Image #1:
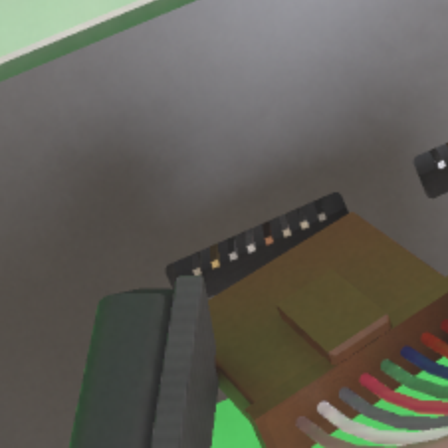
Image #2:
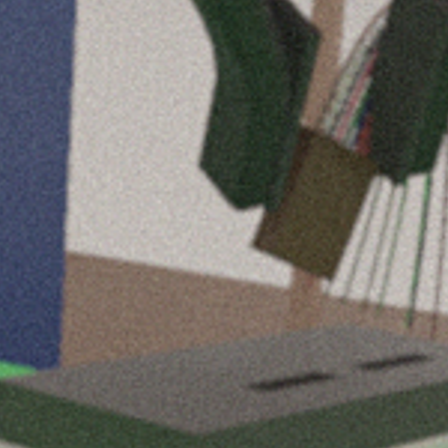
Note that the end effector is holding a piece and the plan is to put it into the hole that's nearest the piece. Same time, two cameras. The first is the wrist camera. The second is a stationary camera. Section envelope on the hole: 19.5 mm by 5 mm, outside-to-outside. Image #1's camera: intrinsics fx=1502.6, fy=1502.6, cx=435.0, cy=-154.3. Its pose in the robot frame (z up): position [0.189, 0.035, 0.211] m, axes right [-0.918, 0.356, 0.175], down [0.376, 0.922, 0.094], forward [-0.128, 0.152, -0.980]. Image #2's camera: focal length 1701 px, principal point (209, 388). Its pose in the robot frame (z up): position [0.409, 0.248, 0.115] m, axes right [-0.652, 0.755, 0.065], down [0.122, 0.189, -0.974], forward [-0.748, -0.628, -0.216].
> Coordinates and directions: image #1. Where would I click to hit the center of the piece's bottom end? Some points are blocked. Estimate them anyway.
(274, 282)
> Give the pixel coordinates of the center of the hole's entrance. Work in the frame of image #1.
(261, 249)
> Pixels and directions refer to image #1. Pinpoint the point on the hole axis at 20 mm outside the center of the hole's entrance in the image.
(274, 328)
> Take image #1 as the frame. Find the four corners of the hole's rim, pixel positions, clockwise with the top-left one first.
(162, 266), (339, 189), (357, 232), (181, 310)
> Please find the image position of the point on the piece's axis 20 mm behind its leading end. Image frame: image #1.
(374, 371)
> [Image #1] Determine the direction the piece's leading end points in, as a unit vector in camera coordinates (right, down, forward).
[-0.49, -0.11, 0.86]
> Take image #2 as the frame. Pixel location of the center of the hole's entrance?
(293, 381)
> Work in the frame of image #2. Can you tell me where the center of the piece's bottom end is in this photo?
(292, 266)
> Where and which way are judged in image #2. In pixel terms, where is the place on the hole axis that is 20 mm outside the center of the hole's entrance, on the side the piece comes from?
(303, 254)
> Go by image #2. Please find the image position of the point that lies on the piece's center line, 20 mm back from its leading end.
(339, 145)
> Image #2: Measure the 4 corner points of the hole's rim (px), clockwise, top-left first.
(240, 386), (318, 371), (343, 377), (266, 392)
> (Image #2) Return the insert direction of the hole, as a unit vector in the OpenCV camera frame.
[-0.07, 0.97, 0.22]
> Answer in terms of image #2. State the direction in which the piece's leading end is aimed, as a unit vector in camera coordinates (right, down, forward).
[-0.37, 0.93, 0.07]
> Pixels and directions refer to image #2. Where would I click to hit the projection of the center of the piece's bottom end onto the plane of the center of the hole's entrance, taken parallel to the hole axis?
(283, 376)
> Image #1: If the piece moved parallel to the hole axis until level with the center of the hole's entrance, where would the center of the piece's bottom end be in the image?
(262, 217)
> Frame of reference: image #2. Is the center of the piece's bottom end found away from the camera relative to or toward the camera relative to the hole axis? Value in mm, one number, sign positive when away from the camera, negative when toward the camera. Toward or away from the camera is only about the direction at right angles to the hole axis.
3.0
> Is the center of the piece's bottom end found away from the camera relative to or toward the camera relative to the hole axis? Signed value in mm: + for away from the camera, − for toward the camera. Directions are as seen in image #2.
3.0
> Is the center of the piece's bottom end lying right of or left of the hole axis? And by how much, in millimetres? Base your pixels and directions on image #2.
Left, 1.6 mm
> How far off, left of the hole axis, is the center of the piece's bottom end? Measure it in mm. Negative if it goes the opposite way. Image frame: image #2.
1.6
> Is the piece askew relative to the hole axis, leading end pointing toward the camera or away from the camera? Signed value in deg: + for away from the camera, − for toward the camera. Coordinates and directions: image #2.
-9
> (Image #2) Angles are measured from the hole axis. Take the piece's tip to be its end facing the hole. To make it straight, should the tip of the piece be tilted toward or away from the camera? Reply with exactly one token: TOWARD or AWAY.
AWAY
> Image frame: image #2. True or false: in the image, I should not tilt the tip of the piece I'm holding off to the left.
True
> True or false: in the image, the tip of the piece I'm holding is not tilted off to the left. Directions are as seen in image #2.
False
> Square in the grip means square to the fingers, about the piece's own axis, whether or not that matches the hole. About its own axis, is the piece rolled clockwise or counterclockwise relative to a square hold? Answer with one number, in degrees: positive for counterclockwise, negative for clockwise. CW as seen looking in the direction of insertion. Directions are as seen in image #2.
19
